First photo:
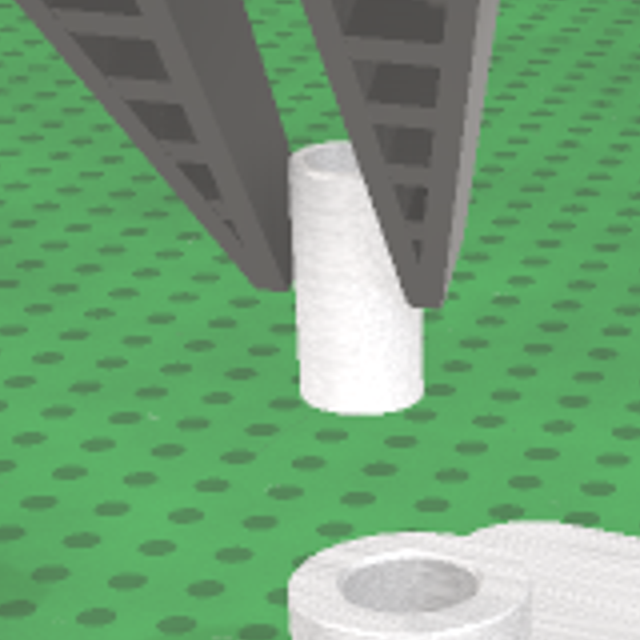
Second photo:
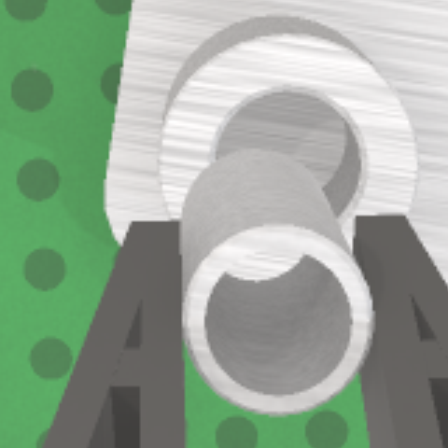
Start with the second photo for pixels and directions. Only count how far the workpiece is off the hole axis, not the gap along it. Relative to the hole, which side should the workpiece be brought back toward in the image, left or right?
Right
